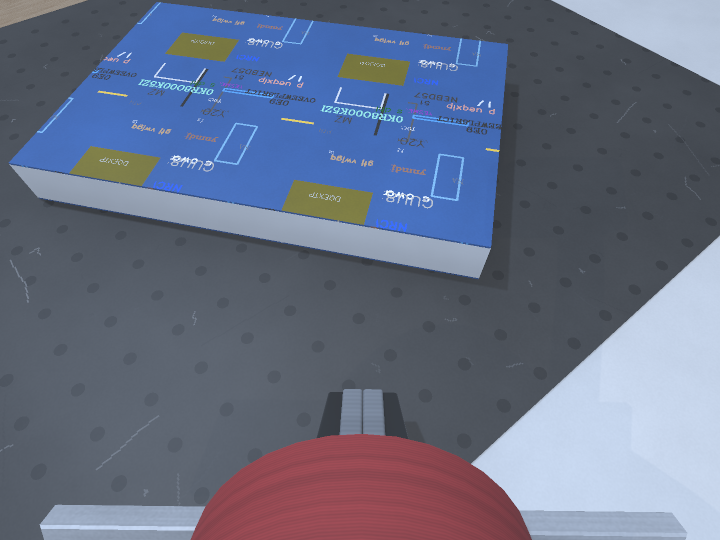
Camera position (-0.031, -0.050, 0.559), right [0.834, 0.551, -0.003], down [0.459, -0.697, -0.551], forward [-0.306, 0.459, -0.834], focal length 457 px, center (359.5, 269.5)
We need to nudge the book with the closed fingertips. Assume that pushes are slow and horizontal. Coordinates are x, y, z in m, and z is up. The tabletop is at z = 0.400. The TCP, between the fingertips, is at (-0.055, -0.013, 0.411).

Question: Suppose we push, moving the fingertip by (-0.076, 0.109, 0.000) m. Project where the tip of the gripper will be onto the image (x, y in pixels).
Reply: (355, 134)

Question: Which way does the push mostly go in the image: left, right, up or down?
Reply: up

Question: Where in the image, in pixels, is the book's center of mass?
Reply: (289, 116)

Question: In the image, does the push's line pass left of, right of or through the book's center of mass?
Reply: Right of it

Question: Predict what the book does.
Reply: It slides, and turns counterclockwise by about 20° (seen from above).
